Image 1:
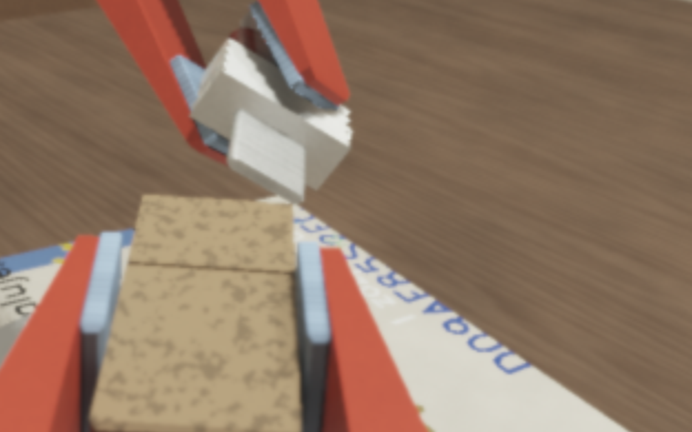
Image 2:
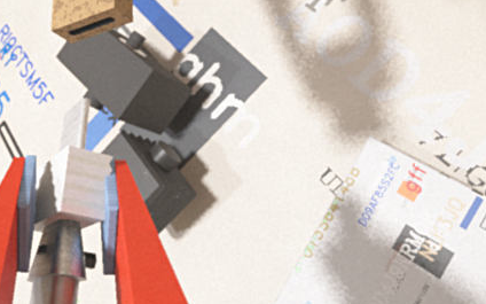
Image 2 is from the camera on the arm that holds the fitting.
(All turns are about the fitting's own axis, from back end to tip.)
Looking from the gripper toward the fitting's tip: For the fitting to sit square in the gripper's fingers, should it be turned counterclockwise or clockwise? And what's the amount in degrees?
21 degrees counterclockwise
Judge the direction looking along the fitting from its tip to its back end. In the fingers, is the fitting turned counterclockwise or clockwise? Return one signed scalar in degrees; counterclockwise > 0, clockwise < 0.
+21
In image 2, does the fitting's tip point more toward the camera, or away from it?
Away
